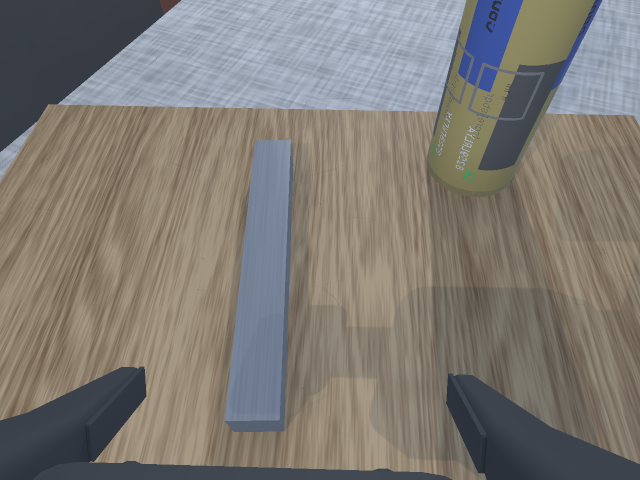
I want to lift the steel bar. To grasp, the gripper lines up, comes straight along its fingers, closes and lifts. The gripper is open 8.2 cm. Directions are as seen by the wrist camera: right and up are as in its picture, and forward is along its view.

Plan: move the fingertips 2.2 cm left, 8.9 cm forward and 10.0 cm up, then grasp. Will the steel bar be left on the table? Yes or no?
Yes
